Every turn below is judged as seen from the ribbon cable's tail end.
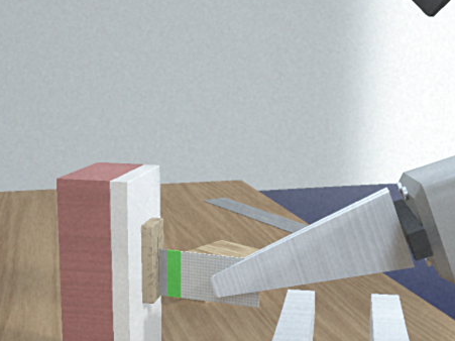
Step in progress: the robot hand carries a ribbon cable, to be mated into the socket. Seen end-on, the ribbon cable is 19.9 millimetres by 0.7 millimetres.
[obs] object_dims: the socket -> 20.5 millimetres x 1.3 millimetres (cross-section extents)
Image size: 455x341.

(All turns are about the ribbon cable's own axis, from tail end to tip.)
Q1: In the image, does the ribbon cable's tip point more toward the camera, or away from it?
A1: Away
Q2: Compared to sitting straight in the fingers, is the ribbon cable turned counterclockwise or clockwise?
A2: Counterclockwise
